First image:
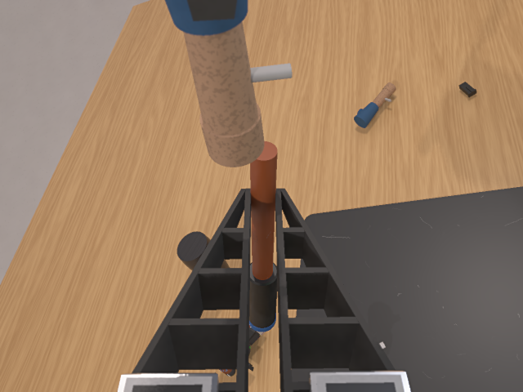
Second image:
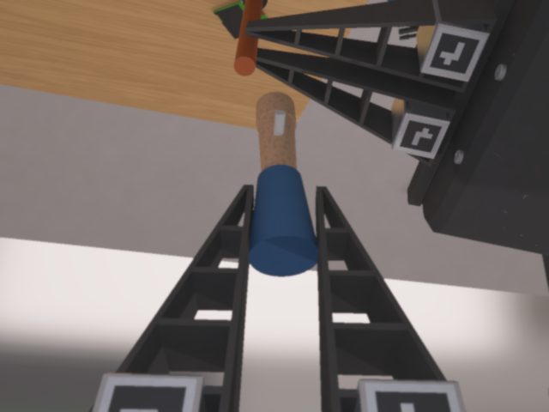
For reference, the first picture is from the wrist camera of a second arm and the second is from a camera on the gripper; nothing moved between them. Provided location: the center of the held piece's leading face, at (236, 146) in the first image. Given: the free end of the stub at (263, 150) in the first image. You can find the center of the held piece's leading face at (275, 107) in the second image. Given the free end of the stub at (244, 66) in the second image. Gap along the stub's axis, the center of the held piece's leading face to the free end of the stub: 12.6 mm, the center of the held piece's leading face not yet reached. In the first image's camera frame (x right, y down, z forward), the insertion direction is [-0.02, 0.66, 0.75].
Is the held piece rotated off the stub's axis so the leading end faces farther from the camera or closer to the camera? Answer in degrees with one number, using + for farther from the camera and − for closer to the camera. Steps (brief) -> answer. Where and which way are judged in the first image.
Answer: If it were straight, the held piece would be seen about 47° from end-on
It's seen about 43° from end-on
Its rear end leans 47 - 43 = 4° closer to the camera, so its leading end points farther from the camera
=> 4

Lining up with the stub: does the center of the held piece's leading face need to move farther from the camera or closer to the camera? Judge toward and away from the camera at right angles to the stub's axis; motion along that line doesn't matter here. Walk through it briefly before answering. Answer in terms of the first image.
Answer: The first image: leading end at (236, 146), stub at (263, 150)
The second image: leading end at (275, 107), stub at (244, 66)
Let g be the gap along the axis, d the offset away from the first image's camera, and s the offset to the right in the first image
s ≈ -6.6 mm
In the first image it looks 0.9 mm out along the axis: 0.72 g + 0.69 d + 0.03 s = 0.9
In the second image it looks 12.0 mm across the axis (right is positive): -1.0 d - 0.07 s = 12.0
Solving: g = 12.6 mm, d = -11.5 mm
=> Farther

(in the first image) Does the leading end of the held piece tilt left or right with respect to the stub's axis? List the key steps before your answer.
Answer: Leading end at (236, 146)
30 mm back along its center line: (213, 30)
If it were straight, that would be at (229, 22)
The difference has a component of 15.9 px left
At about 5.69 px/mm, that's 15.9 / 5.69 = 2.8 mm
Its rear end leans asin(2.8 / 30) = 5° that way, so its leading end points right
=> Right

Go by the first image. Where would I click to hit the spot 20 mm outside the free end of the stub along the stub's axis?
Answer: (264, 87)

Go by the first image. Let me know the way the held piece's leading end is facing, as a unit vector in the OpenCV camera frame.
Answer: [0.08, 0.59, 0.80]

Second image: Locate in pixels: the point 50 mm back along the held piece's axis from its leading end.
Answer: (282, 225)

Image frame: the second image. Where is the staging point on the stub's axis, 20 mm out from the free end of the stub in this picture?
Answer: (239, 97)

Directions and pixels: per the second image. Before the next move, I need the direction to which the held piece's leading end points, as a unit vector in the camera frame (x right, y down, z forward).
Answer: [-0.05, -0.75, 0.66]

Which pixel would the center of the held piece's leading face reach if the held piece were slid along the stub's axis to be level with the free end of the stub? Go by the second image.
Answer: (276, 87)

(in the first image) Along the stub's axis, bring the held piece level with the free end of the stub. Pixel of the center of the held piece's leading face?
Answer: (238, 183)
